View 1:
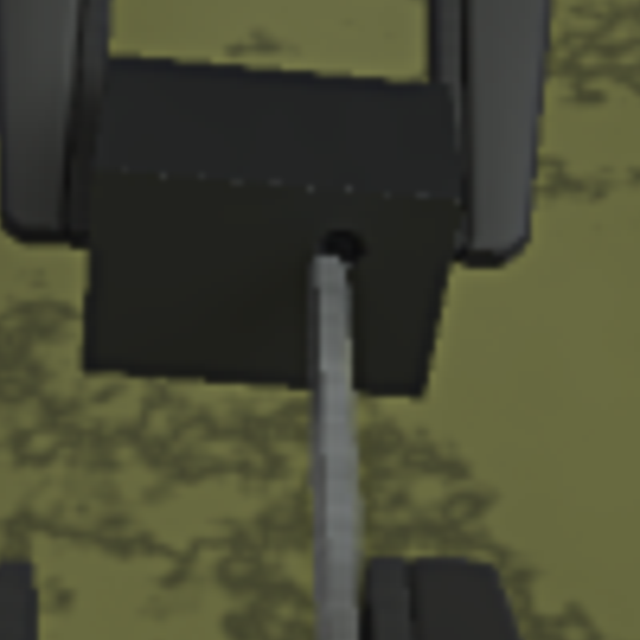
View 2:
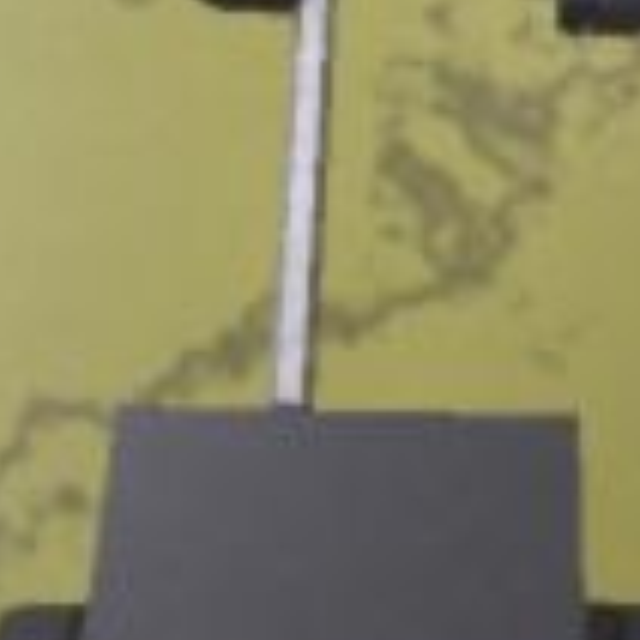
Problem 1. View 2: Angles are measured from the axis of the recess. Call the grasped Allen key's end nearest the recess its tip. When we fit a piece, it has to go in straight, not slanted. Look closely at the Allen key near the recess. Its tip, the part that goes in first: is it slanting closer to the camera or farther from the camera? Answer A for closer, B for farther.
B
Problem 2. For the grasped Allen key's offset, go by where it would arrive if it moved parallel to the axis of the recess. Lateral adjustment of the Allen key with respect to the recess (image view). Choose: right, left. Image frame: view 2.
Left
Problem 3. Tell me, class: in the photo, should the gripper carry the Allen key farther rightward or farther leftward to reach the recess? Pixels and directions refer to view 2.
It should carry it farther leftward.
